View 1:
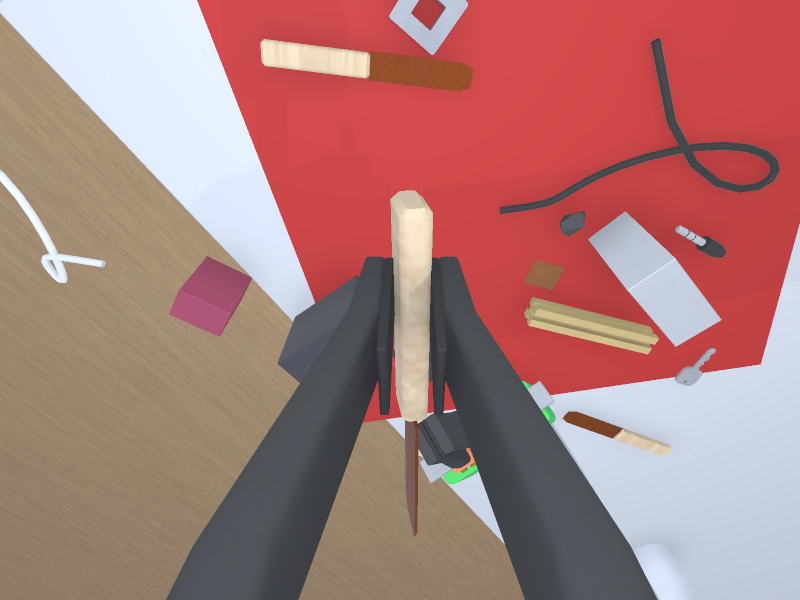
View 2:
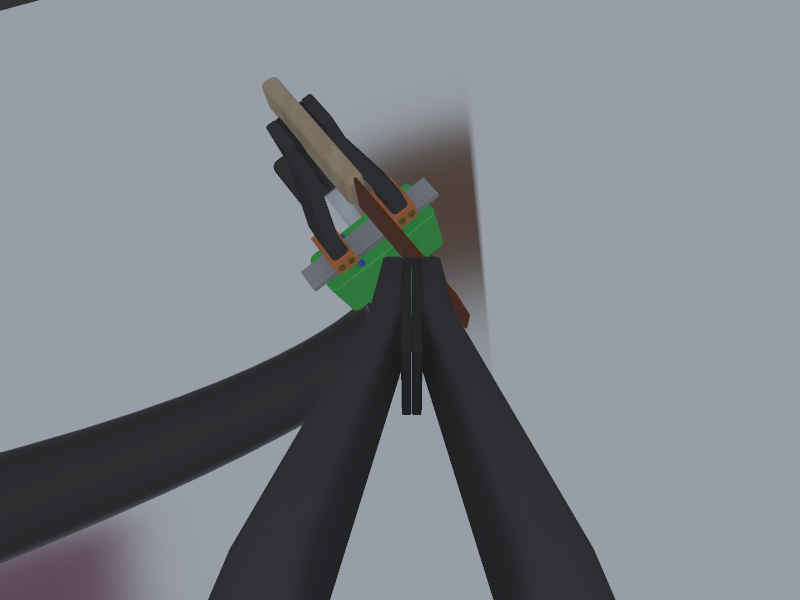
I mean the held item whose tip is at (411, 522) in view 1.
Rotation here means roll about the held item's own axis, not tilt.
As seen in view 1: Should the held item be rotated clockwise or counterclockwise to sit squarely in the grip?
clockwise

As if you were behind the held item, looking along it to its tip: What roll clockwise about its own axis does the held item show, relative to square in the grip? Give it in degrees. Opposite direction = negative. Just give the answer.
-11.9

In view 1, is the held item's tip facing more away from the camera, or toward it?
away
